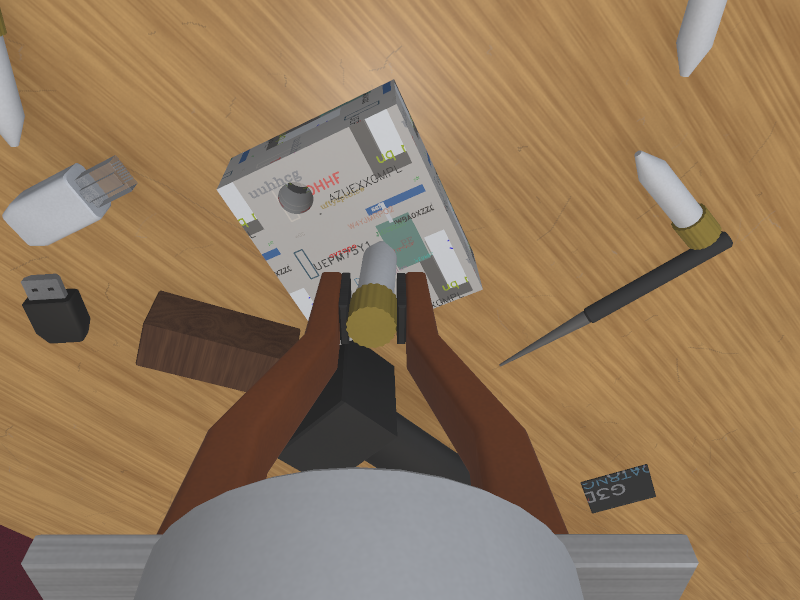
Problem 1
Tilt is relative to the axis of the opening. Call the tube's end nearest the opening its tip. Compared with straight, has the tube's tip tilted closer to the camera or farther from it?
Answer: Farther from the camera.
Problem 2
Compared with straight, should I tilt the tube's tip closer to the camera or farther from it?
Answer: Closer to the camera.
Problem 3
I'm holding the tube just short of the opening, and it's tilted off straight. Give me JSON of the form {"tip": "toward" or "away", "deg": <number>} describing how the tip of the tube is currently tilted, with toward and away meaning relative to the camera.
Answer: {"tip": "away", "deg": 2}
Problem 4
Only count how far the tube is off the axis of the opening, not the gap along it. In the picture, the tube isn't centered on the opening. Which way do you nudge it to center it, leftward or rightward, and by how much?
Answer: Leftward, 29 mm
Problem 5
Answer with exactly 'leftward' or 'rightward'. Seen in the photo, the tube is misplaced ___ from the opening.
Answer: rightward
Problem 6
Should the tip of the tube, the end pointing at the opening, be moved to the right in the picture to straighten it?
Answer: No
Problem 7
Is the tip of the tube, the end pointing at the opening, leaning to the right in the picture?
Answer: Yes
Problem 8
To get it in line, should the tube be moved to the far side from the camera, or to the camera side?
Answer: To the camera side, 9 mm.
